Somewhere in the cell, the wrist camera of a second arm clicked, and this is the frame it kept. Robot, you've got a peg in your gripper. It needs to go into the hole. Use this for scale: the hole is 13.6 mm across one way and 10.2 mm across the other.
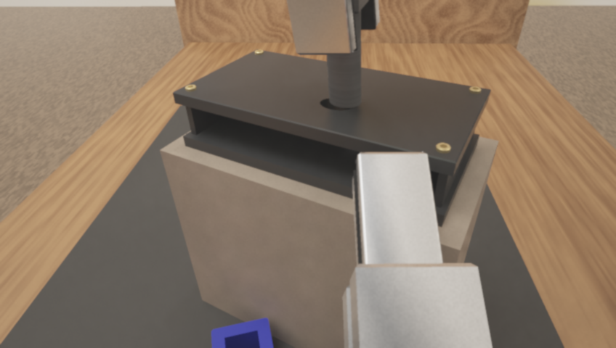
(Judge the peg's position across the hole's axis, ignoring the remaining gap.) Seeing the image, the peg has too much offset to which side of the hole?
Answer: The right
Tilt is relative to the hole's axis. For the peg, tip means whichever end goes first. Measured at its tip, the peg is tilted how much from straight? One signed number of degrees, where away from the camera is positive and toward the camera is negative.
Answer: +7.6°
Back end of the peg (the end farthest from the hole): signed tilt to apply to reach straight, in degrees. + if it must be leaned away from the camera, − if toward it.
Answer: 7.6°
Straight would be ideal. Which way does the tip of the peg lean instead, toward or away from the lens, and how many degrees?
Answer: Away from the lens, 7.6°
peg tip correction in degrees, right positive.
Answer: -3.2
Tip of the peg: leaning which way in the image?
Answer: Right
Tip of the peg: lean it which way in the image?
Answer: Left
